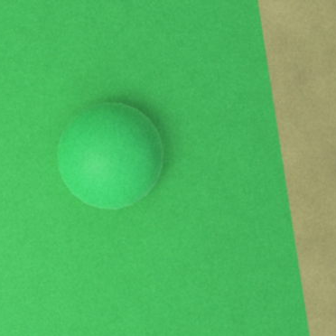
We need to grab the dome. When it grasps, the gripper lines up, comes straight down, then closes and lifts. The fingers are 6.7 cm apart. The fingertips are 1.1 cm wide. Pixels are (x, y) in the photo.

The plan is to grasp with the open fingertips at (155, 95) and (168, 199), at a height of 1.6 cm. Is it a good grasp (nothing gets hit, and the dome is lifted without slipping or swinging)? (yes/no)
no
